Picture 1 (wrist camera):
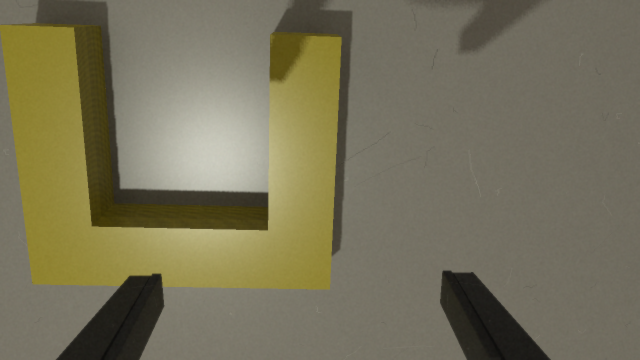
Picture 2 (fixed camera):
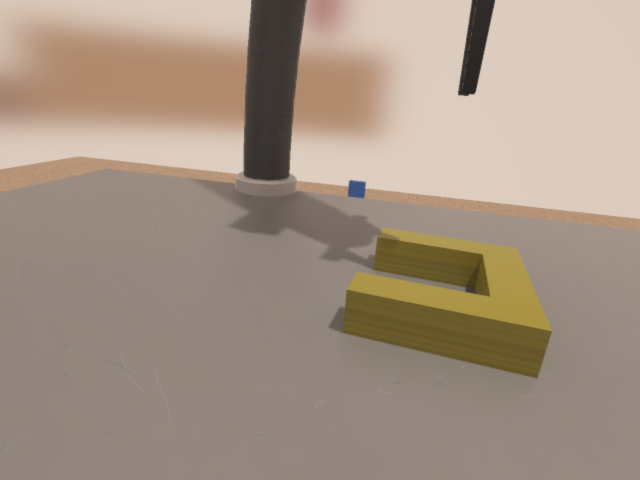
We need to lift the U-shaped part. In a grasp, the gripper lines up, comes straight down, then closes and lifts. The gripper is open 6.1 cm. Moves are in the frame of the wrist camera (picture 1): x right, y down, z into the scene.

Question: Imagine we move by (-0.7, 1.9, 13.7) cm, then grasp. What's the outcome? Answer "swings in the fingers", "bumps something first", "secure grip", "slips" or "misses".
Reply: bumps something first
